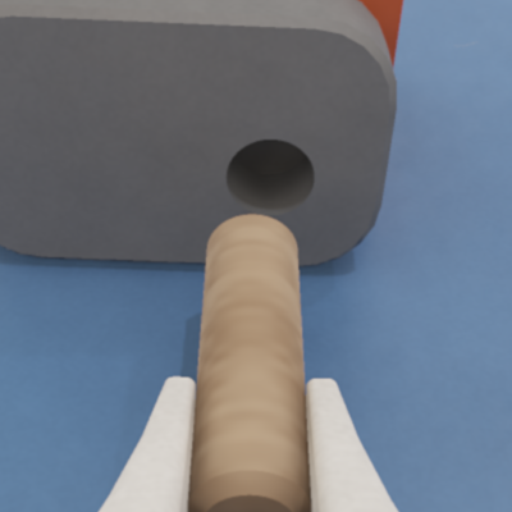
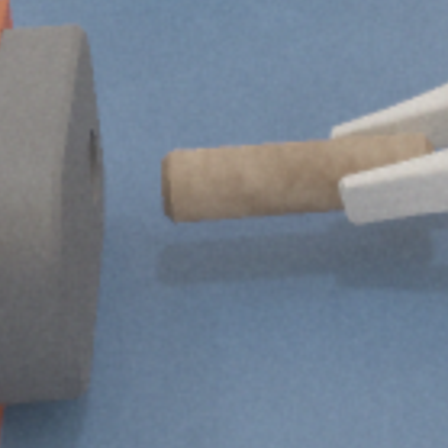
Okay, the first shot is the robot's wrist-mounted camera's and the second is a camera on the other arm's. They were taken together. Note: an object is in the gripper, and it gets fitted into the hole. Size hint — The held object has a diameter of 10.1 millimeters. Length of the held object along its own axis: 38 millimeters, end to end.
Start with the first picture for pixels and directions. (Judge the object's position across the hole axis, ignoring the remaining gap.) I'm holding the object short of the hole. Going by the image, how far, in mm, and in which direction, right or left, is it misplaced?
2 mm, left

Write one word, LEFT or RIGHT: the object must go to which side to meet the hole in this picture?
RIGHT

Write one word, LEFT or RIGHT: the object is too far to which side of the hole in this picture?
LEFT

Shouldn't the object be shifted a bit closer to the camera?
Yes

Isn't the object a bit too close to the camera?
No
